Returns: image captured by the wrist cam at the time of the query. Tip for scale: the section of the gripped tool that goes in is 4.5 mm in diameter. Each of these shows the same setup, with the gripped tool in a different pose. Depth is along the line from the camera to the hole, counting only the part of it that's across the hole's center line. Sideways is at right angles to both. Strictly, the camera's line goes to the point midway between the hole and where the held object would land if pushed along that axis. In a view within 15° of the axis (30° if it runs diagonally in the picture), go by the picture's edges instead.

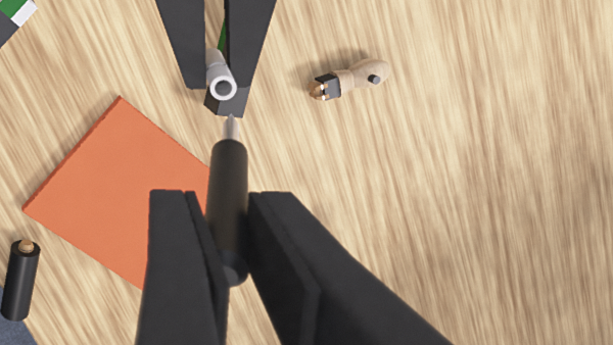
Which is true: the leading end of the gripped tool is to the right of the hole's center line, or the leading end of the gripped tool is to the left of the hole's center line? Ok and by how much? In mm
Left, 0.7 mm

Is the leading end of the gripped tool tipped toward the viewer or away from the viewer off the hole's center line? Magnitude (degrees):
Toward, 3°

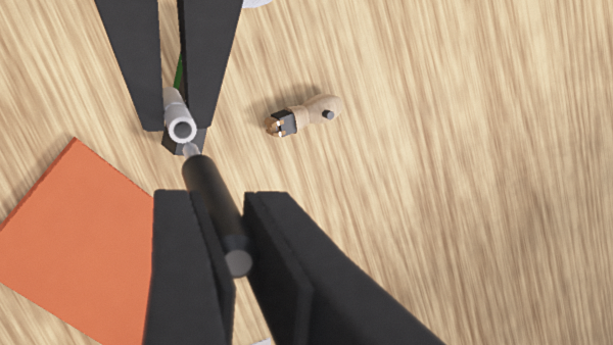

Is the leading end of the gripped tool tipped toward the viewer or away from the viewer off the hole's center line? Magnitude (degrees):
0°

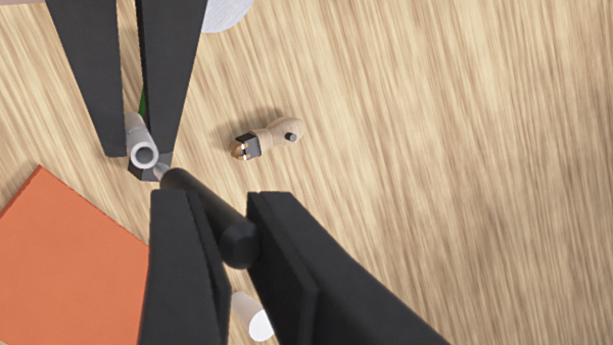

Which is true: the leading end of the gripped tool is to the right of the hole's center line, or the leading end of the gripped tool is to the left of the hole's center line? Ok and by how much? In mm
Right, 1.8 mm

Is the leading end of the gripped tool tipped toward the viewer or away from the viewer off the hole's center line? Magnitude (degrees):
Away, 2°

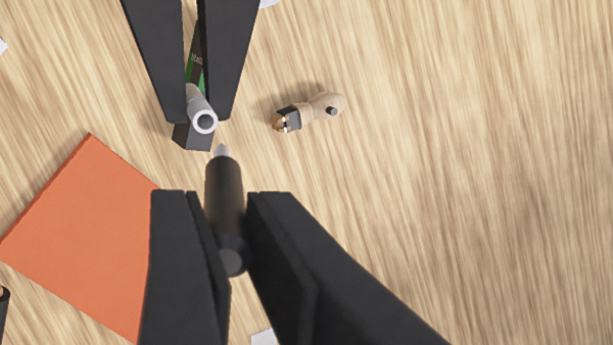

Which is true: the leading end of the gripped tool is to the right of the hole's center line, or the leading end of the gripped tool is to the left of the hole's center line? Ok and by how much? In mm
Right, 0.9 mm

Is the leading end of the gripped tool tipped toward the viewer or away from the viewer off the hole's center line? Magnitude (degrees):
Away, 6°
